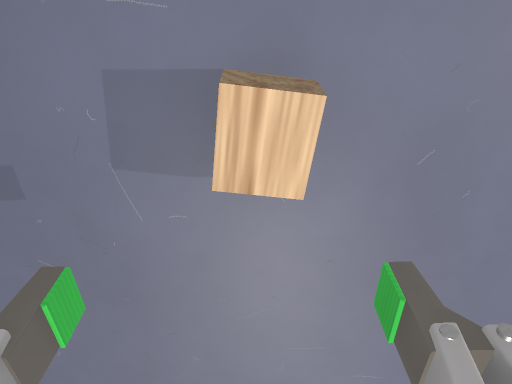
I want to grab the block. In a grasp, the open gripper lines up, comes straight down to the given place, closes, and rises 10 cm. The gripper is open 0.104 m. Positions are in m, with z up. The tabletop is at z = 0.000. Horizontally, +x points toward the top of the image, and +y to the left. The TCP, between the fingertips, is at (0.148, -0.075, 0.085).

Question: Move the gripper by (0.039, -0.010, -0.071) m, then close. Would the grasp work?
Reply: Yes.
